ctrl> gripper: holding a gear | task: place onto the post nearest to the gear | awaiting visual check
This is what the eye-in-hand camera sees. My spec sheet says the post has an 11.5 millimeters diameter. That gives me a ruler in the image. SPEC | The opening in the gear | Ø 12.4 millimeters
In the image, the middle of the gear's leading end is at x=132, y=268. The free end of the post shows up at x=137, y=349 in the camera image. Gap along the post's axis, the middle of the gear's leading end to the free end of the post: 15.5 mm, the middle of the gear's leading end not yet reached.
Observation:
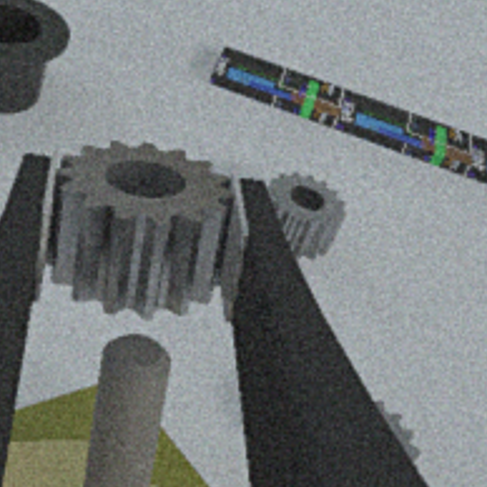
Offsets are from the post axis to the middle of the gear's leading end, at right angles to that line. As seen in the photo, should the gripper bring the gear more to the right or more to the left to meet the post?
It should bring it more to the right.

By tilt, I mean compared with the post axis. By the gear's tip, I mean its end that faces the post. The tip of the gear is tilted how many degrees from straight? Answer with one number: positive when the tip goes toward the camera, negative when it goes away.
+3°

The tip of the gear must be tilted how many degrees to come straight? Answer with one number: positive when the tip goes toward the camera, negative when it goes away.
-3°
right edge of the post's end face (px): x=162, y=353
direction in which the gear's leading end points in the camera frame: [-0.12, 0.93, 0.35]
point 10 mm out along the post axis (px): x=146, y=299
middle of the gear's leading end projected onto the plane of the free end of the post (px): x=120, y=348
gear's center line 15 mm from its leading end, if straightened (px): x=145, y=185
